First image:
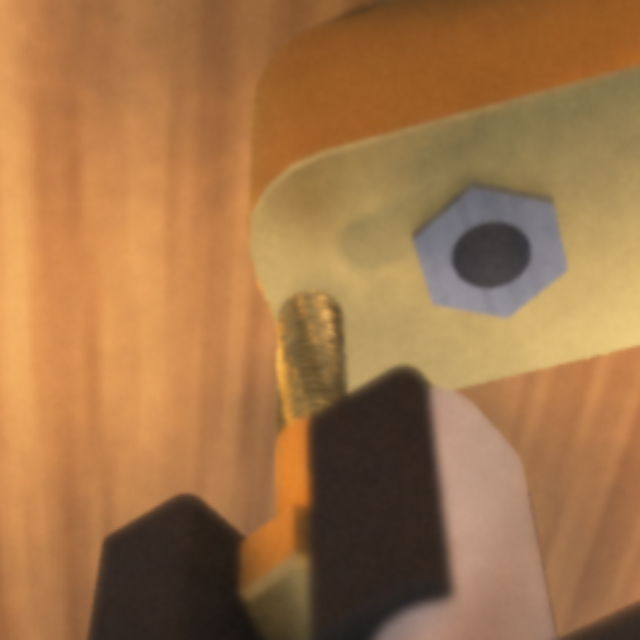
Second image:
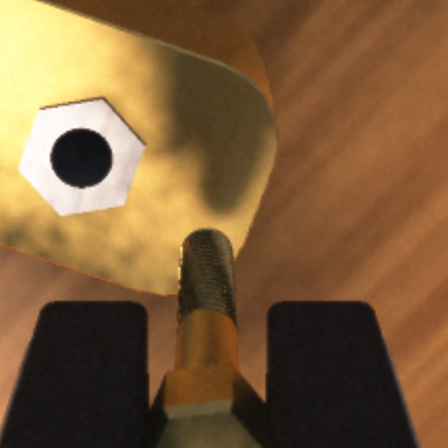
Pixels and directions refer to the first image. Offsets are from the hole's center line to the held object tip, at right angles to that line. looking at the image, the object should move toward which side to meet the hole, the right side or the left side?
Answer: the right side
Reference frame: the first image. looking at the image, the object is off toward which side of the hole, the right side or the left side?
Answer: the left side
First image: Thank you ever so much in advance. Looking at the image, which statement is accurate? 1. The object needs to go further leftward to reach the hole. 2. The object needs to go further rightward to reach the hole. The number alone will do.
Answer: 2
